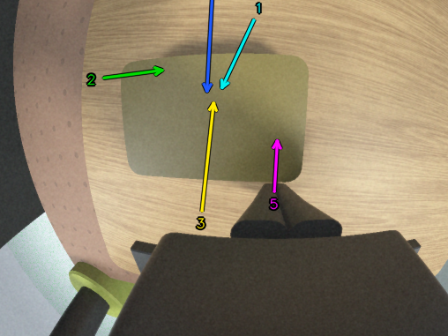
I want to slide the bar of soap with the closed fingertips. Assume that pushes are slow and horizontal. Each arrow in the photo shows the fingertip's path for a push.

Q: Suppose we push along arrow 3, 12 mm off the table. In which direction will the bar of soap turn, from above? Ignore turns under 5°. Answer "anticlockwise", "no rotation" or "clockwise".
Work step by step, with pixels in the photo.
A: The push goes from [201, 210] to [213, 103].
In the photo, it goes mostly up.
The center of mass is at [211, 115].
The push's line passes through the center of mass.
Pushing up, through the center of mass, slides it with almost no turn.
Answer: no rotation
